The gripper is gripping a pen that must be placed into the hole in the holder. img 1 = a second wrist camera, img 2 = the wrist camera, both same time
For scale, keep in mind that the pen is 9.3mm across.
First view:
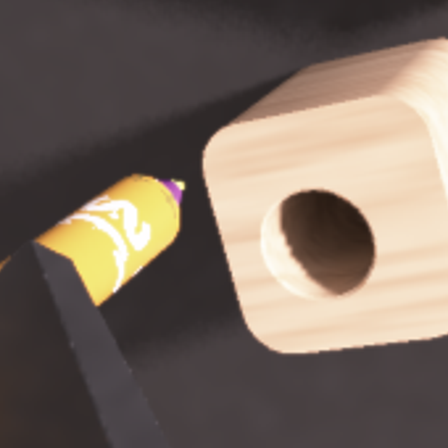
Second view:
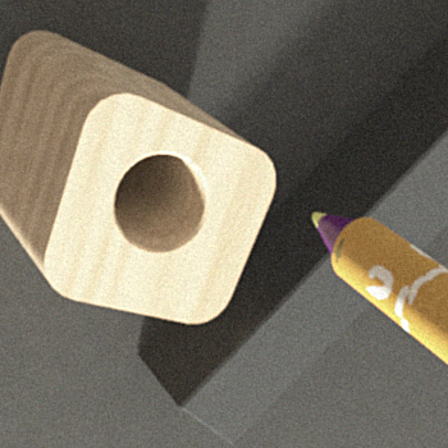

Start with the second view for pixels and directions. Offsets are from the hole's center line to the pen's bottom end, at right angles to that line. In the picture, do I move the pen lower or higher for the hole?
Move it lower in the picture.
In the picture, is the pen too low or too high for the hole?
It's too high in the picture.
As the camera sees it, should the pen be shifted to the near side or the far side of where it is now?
the near side
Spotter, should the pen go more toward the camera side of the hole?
Yes
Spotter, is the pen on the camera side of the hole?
No
